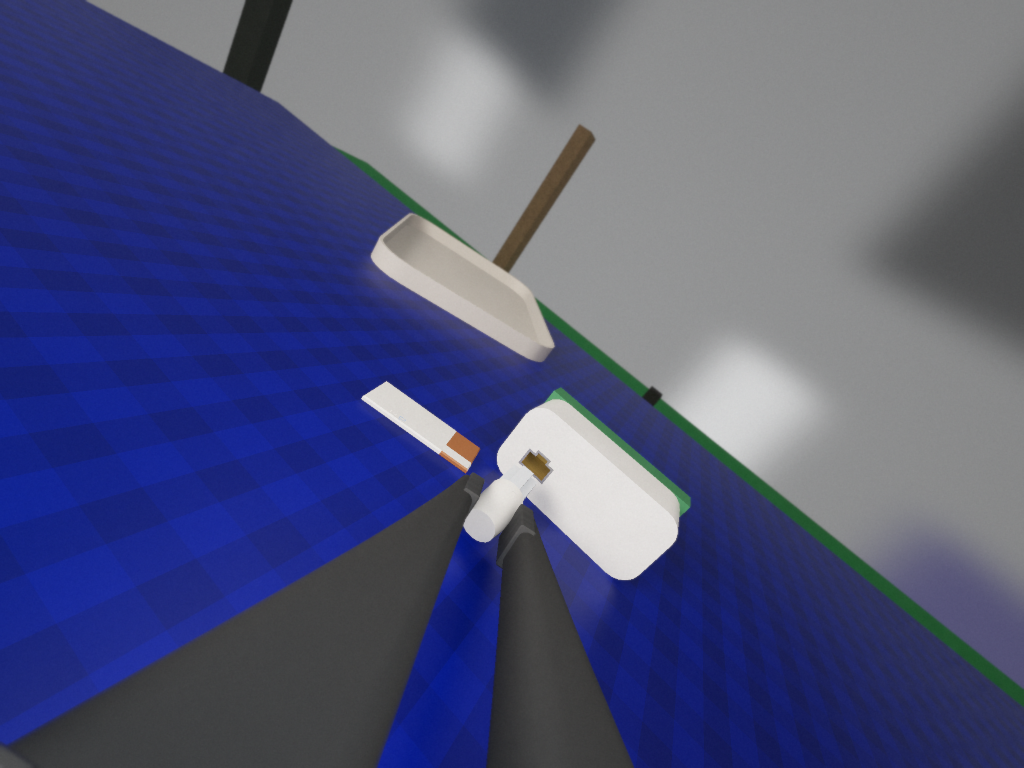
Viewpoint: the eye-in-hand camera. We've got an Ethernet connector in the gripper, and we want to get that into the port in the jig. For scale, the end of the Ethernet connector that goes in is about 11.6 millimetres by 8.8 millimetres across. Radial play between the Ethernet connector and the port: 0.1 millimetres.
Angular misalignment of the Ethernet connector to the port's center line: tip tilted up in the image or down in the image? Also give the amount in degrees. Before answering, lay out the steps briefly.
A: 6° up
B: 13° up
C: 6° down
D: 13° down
Tip at x=522, y=478
30 mm back along its center line: x=488, y=515
If it were straight, that would be at x=489, y=507
The difference has a component of 8.1 px down in the image
At about 2.77 px/mm, that's 8.1 / 2.77 = 2.9 mm
Its tail end leans asin(2.9 / 30) = 6° that way, so its tip points up in the image
Answer: A
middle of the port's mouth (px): x=535, y=466
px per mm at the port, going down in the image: 2.2
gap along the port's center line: 14.6 mm
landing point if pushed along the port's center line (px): x=534, y=467
